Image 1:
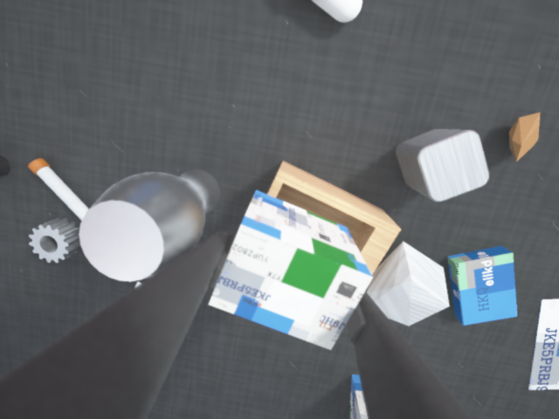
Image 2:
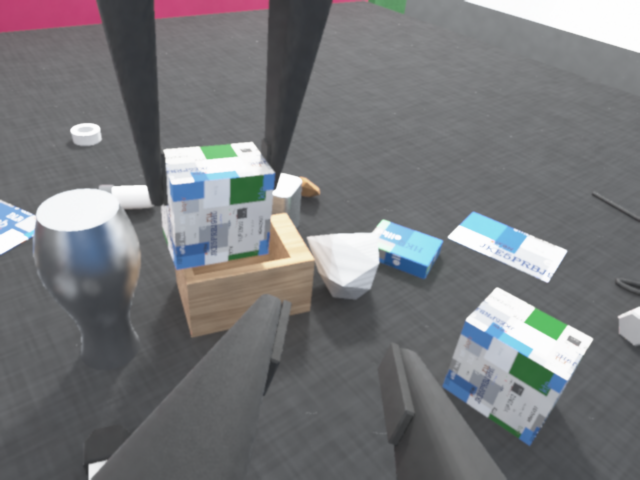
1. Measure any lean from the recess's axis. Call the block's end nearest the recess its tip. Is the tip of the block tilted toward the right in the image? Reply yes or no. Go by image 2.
no

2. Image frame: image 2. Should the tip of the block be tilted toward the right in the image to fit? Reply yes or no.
yes

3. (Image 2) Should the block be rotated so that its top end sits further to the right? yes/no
no

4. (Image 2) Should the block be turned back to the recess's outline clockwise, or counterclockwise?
clockwise

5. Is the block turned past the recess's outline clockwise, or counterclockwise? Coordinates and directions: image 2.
counterclockwise

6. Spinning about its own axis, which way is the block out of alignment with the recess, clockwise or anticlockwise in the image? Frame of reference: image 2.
It's out anticlockwise.

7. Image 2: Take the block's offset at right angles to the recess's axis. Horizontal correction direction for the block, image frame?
right

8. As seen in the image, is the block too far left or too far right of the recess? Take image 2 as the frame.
Too far left

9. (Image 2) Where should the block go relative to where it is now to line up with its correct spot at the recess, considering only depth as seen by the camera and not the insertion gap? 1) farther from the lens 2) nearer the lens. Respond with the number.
1

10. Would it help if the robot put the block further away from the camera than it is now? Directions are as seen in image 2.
Yes

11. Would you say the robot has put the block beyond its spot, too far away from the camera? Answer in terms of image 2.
No
